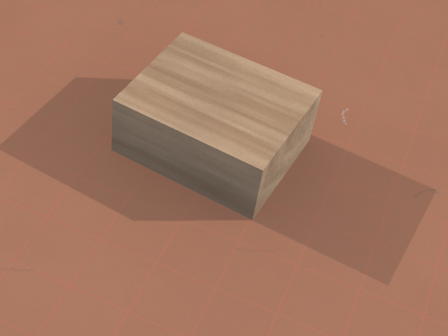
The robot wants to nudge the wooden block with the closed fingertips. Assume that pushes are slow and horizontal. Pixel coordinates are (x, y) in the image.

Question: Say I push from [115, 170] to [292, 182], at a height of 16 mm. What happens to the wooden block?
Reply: It slides, and turns counterclockwise by about 20° (seen from above).
